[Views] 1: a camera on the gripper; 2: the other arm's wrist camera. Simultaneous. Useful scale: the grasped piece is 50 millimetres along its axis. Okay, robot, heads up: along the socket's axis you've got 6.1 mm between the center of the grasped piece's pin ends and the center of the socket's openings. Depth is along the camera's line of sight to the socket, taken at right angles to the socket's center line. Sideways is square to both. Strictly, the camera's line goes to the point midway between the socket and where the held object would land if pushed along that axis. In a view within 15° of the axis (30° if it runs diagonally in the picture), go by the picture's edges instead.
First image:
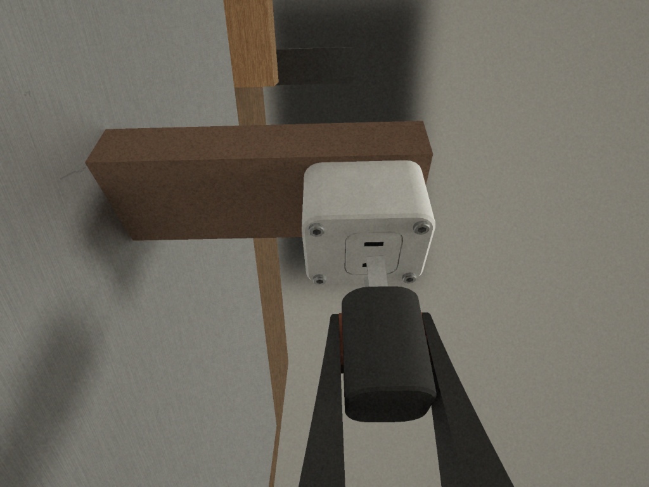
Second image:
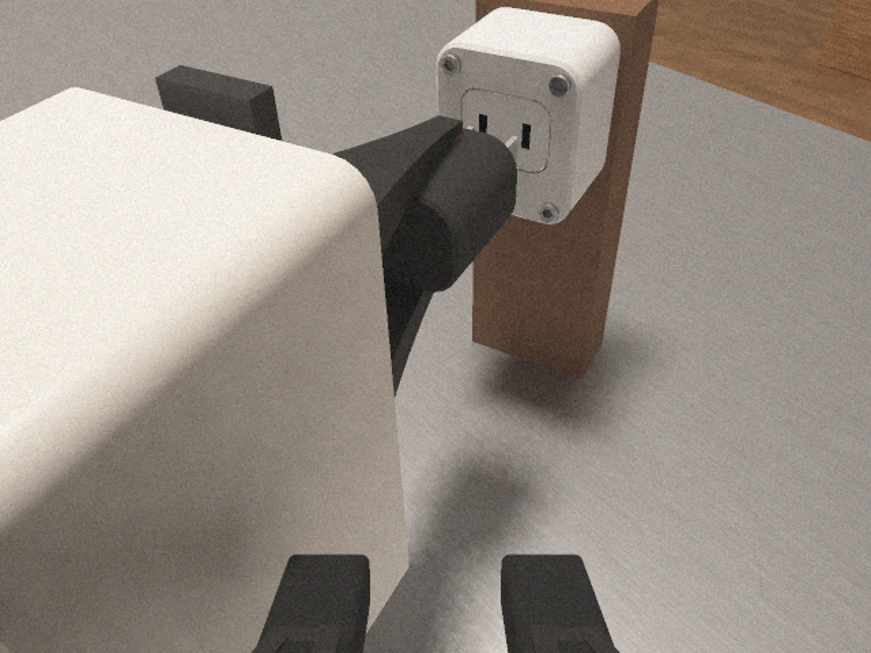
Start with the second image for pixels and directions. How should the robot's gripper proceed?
It's lined up and straight, so push it straight in.

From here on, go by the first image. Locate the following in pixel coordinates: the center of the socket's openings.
[372, 254]

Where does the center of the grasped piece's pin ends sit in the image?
[373, 267]

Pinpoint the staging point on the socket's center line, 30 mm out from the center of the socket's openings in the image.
[380, 325]

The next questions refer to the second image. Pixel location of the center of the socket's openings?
[504, 131]

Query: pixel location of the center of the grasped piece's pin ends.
[493, 141]

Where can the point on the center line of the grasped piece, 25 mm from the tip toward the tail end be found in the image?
[449, 186]

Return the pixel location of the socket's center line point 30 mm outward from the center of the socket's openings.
[452, 183]

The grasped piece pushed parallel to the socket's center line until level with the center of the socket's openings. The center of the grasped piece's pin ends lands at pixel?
[503, 132]

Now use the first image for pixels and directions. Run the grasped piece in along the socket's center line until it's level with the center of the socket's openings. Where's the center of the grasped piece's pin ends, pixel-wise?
[372, 254]
